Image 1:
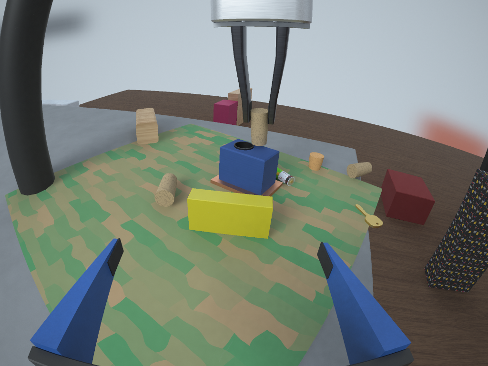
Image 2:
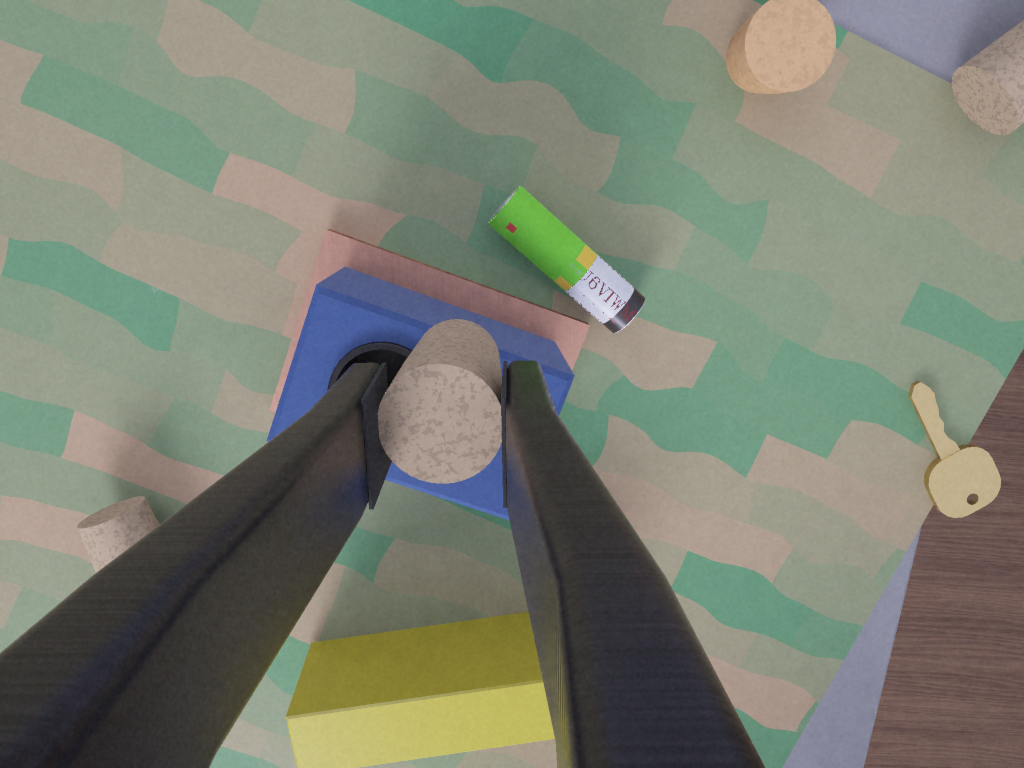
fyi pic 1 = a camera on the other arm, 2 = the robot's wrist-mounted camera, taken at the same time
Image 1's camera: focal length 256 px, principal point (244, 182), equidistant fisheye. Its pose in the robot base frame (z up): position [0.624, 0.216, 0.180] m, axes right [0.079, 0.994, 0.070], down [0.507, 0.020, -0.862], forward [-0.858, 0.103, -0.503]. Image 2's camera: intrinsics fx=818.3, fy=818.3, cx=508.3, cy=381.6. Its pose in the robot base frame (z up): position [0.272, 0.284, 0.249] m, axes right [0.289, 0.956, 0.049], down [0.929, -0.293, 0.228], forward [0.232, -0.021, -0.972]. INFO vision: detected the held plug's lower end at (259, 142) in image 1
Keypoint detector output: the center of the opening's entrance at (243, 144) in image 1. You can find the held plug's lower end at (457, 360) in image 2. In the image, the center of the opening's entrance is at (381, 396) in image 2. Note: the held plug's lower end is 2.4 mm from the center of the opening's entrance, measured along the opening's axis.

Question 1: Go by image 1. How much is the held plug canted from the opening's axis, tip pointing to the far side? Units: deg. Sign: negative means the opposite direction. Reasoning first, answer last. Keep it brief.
If it were straight, the held plug would be seen about 69° from end-on
It's seen about 66° from end-on
Its back end leans 69 - 66 = 3° to the near side, so its tip points to the far side
Final answer: 3
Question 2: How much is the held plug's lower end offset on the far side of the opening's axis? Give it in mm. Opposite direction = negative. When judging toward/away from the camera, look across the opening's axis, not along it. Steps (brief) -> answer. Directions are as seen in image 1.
Image 1: tip at (259, 142), opening at (243, 144)
Image 2: tip at (457, 360), opening at (381, 396)
Let g be the gap along the axis, d the offset away from image 1's camera, and s the offset to the right in image 1
s ≈ 19.6 mm
In image 1 it looks 4.3 mm out along the axis: 0.93 g + 0.37 d - 0.01 s = 4.3
In image 2 it looks -14.6 mm out along the axis: 0.26 g - 0.81 d - 0.52 s = -14.6
Solving: g = 2.4 mm, d = 6.2 mm
Final answer: 6.2
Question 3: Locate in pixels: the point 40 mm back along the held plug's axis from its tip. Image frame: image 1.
(259, 114)
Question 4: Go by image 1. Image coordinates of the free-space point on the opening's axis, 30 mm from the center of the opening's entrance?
(245, 123)
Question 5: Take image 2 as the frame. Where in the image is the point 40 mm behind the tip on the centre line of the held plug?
(442, 416)
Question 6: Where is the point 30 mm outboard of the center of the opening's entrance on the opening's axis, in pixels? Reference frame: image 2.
(367, 432)
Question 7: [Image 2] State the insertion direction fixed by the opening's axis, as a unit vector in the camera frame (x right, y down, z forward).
[-0.05, -0.23, 0.97]
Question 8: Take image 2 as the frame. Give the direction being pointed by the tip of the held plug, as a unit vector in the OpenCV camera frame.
[0.01, -0.29, 0.96]
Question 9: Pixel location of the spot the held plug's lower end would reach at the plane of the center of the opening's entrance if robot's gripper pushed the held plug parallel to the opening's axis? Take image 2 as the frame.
(457, 358)
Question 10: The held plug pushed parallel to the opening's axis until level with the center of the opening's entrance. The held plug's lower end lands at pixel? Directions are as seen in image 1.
(258, 144)
